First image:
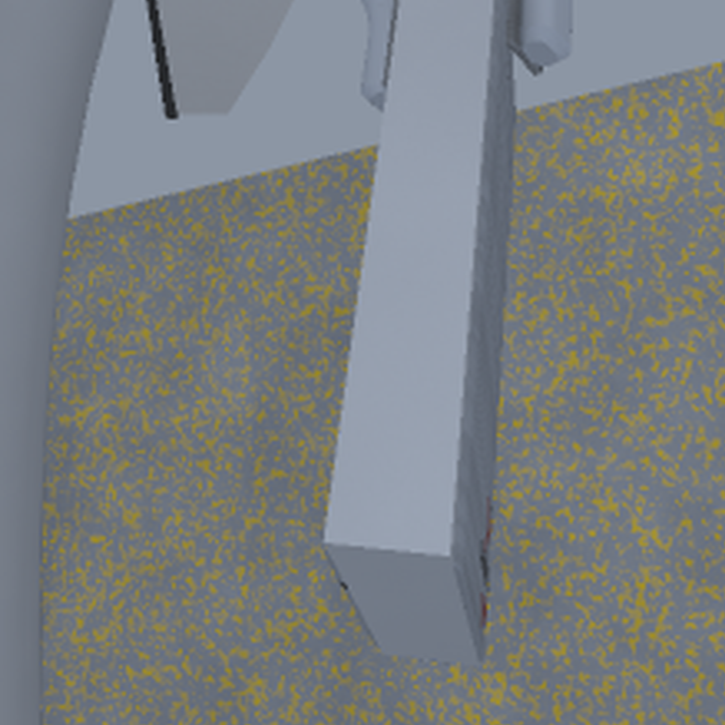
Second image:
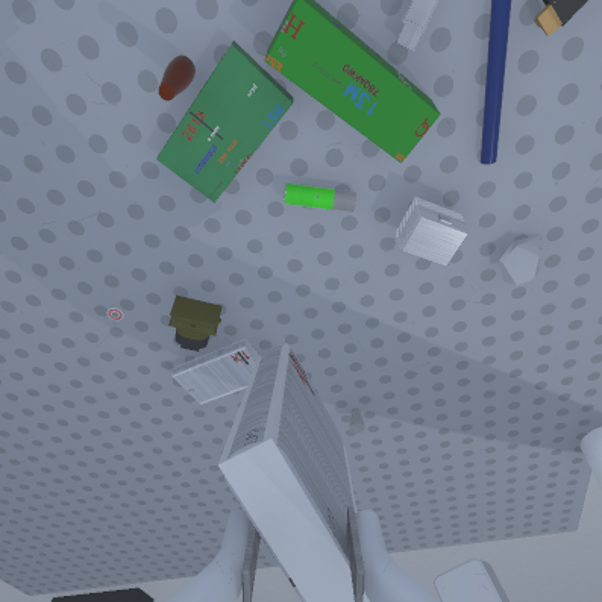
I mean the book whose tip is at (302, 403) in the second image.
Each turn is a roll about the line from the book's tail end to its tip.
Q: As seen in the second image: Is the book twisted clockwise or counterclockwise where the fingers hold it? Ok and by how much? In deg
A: counterclockwise, 29°

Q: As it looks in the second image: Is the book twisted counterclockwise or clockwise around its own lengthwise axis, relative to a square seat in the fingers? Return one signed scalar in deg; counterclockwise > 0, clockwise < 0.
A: 29

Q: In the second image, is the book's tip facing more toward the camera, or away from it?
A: away
